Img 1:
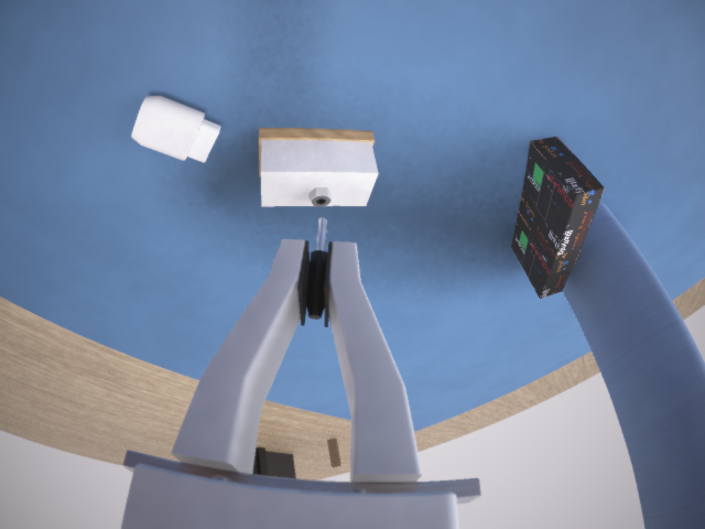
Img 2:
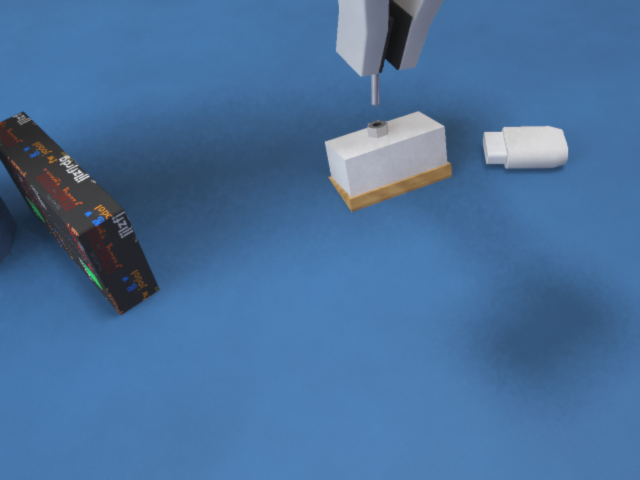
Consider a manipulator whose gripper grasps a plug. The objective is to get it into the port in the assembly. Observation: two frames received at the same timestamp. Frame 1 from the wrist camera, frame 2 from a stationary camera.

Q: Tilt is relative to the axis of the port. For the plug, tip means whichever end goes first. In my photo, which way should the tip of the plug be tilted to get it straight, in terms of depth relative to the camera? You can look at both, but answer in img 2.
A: Away from the camera

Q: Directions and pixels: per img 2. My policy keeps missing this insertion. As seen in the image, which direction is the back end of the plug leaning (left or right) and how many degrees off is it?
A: Right, 8 degrees
